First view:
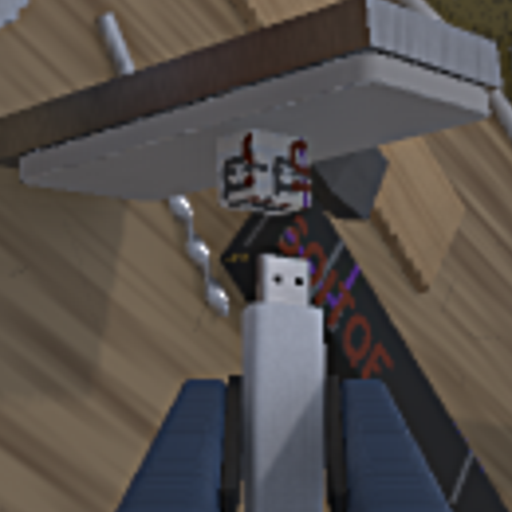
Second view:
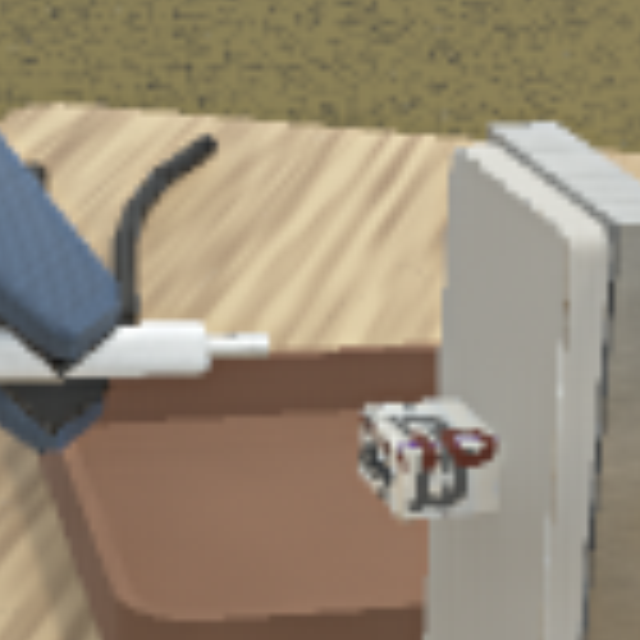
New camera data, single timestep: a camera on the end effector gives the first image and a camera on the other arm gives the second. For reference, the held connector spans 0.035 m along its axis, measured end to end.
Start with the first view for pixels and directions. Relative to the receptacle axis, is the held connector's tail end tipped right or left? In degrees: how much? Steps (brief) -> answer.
Tip at (283, 258)
30 mm back along its center line: (283, 482)
If it were straight, that would be at (299, 482)
The difference has a component of 15.7 px left
At about 7.48 px/mm, that's 15.7 / 7.48 = 2.1 mm
Its tail end leans asin(2.1 / 30) = 4° that way, so its tip points right
Answer: 4° left
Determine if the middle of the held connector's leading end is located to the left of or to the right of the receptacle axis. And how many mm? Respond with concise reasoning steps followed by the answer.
Tip at (283, 258), receptacle at (266, 207)
Gap along the axis ≈ 10.3 mm
Pushed straight in, it lands at (278, 188)
Its miss has a component of 13.5 px right
Scale that way ≈ 6.61 px/mm
Offset = 13.5 / 6.61 = 2.0 mm
Answer: 2.0 mm right
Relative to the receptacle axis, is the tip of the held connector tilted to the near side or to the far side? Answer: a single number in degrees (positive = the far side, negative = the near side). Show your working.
If it were straight, the held connector would be seen about 82° from end-on
It's seen about 77° from end-on
Its tail end leans 82 - 77 = 5° to the near side, so its tip points to the far side
Answer: +5
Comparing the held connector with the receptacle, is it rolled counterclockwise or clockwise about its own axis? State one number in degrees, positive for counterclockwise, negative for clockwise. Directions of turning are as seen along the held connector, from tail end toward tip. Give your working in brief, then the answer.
Across its tip, its midline runs from (258, 255) to (307, 262)
Matched to the receptacle, that would run from (264, 253) to (301, 263)
So it's rolled about 19° counterclockwise
Answer: +19
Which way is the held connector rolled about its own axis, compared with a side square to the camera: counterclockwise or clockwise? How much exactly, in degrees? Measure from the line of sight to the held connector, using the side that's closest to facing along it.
Unclear from this view: somewhere between 57° clockwise and 25° clockwise. A closer look or another angle would help.
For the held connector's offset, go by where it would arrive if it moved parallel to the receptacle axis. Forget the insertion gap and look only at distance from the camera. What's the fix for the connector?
Move it away from the camera.
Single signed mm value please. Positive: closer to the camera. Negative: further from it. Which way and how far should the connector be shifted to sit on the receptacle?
-14.4
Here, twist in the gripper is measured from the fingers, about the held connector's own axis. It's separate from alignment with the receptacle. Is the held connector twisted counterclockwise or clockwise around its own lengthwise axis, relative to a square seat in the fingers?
clockwise
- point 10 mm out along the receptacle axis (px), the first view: (270, 271)
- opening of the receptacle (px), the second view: (379, 463)
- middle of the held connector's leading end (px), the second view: (263, 345)
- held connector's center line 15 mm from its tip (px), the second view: (125, 350)
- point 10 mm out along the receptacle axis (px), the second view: (290, 471)
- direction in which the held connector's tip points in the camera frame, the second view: [0.99, -0.04, 0.14]
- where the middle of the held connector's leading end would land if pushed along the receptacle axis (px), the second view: (354, 338)
